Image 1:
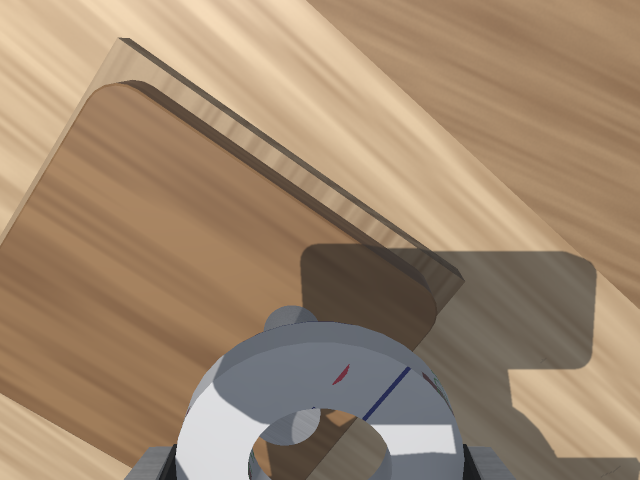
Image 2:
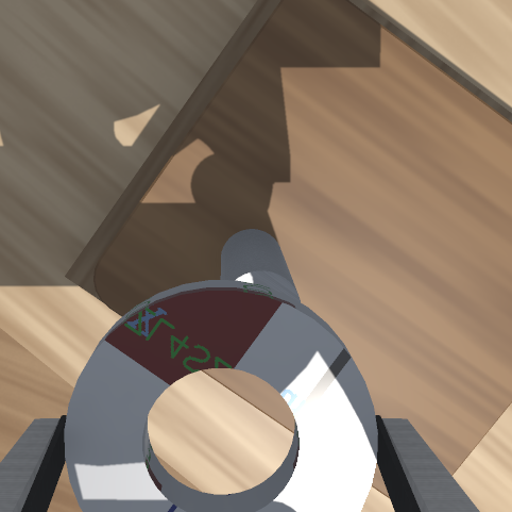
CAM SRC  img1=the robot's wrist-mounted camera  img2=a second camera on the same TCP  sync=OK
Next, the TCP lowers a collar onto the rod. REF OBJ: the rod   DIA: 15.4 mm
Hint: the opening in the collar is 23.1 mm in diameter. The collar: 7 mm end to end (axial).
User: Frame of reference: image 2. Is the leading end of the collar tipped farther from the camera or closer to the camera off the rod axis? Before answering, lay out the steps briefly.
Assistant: If it were straight, the collar would be seen about 26° from end-on
It's seen about 24° from end-on
Its tail end leans 26 - 24 = 2° closer to the camera, so its leading end points farther from the camera
Final answer: farther
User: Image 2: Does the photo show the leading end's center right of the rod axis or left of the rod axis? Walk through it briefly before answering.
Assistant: Leading end at (221, 424), rod at (261, 310)
Gap along the axis ≈ 24.9 mm
Pushed straight on, it lands at (221, 363)
Its miss has a component of 44.1 px left
Scale that way ≈ 5.24 px/mm
Offset = 44.1 / 5.24 = 8.4 mm
Final answer: left
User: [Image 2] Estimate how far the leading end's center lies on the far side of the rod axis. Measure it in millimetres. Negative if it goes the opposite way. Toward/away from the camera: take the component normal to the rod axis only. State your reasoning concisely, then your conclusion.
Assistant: Image 2: leading end at (221, 424), rod at (261, 310)
Image 1: leading end at (319, 441), rod at (284, 414)
Let g be the gap along the axis, d the offset away from image 2's camera, and s the offset to the right in image 2
s ≈ -8.4 mm
In image 2 it looks 16.1 mm out along the axis: 0.31 g + 0.95 d + 0.1 s = 16.1
In image 1 it looks 4.0 mm out along the axis: 0.54 g - 0.83 d + 0.15 s = 4.0
Solving: g = 24.7 mm, d = 9.8 mm
Final answer: 9.8
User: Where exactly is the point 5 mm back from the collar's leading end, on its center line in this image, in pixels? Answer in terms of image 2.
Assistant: (220, 438)
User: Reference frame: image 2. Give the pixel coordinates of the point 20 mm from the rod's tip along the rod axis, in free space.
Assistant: (268, 348)
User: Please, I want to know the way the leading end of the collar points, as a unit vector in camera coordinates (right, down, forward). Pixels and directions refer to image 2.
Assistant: [0.01, -0.09, 1.00]
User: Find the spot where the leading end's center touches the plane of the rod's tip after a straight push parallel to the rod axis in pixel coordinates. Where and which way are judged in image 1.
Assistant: (319, 370)
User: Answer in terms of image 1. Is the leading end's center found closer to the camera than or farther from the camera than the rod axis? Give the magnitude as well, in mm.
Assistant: 10.9 mm closer
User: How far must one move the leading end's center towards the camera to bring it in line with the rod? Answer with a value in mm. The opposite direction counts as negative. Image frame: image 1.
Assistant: -10.9
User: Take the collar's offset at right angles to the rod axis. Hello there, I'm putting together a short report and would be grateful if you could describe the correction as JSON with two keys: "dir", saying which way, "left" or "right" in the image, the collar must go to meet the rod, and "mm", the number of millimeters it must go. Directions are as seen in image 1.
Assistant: {"dir": "left", "mm": 7.0}
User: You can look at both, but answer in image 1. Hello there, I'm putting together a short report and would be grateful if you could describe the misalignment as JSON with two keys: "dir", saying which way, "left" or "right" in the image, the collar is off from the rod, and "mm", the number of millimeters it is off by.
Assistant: {"dir": "right", "mm": 7.0}
